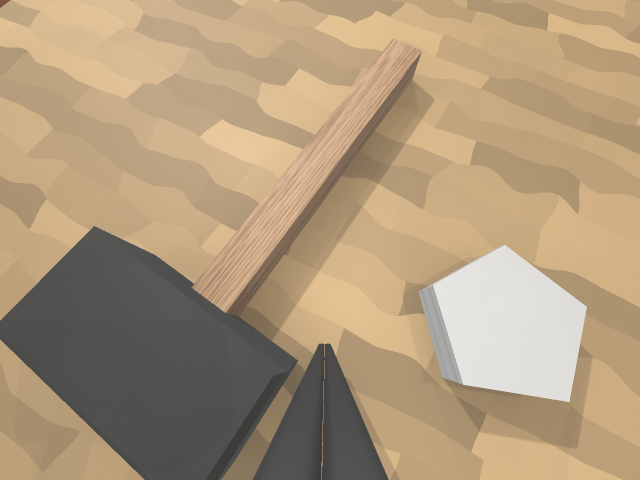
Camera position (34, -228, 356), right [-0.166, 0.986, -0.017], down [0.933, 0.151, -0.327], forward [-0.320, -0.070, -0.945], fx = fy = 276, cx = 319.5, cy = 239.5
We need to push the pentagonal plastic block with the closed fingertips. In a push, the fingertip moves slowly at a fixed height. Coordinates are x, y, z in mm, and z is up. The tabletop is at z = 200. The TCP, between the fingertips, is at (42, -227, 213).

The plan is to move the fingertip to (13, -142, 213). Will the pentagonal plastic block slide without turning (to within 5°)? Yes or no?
Yes

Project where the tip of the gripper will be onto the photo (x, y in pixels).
(503, 321)

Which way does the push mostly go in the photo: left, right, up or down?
right
